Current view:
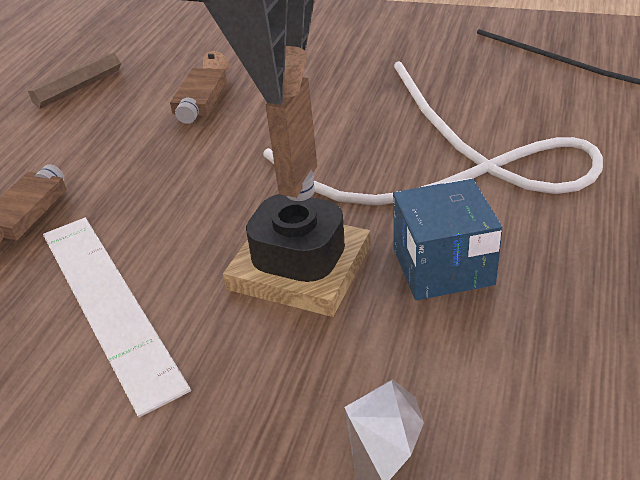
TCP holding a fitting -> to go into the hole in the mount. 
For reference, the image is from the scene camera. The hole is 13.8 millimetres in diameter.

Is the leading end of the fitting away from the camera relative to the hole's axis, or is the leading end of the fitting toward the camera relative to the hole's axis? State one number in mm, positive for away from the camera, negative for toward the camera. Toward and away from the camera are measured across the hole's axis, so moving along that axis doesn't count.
-2
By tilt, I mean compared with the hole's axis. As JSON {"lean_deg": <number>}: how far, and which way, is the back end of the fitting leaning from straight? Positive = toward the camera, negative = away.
{"lean_deg": 2}
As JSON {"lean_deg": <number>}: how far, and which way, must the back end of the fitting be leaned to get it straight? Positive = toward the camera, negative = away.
{"lean_deg": -2}
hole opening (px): (293, 213)
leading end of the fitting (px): (300, 192)
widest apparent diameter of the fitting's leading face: 28 px
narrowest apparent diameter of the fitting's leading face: 18 px
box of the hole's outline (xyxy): [278, 204, 308, 223]
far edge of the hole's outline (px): (292, 204)
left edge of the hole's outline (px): (278, 215)
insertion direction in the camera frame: [0.06, 0.76, 0.65]
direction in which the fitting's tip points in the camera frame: [0.07, 0.74, 0.67]
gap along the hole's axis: 13 mm
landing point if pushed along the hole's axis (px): (302, 214)
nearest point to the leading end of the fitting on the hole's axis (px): (291, 190)
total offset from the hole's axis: 4 mm
